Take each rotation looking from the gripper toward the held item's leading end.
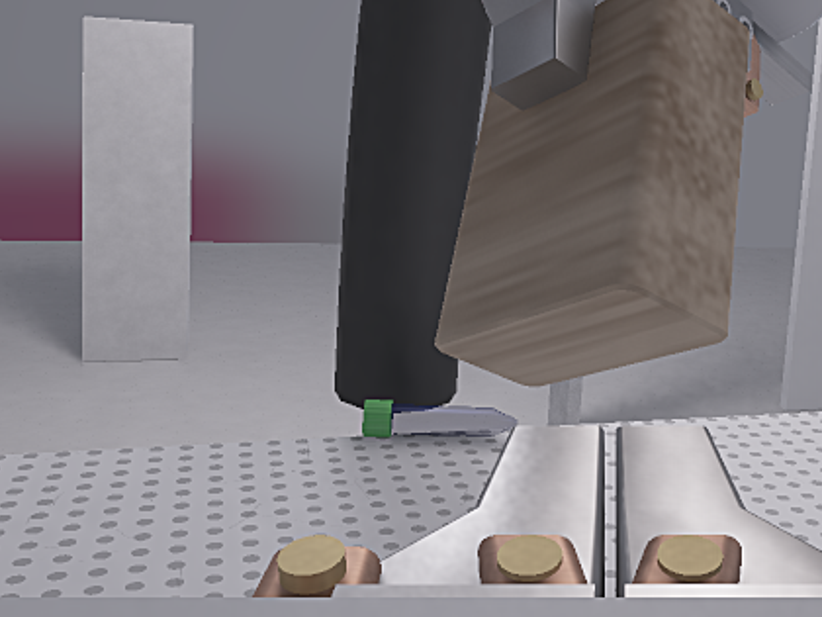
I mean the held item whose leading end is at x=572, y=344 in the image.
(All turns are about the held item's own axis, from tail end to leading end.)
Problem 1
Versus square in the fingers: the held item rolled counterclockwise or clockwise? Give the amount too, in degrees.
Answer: clockwise, 4°

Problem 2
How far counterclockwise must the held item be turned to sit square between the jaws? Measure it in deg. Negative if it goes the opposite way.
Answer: 4

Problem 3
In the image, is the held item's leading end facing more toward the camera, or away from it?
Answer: toward
